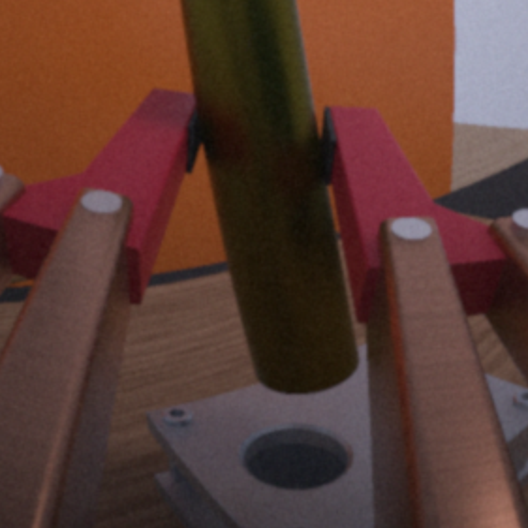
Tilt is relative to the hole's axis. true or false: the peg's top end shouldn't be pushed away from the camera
false
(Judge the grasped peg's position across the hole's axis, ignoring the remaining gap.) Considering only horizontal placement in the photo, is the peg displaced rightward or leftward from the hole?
It's displaced rightward.
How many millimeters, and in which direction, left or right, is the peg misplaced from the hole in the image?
2 mm, right
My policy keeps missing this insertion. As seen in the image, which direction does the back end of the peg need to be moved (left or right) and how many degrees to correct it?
Right, 10.4 degrees
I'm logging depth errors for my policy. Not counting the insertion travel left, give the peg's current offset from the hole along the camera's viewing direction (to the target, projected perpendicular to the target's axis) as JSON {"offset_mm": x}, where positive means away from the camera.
{"offset_mm": 3}
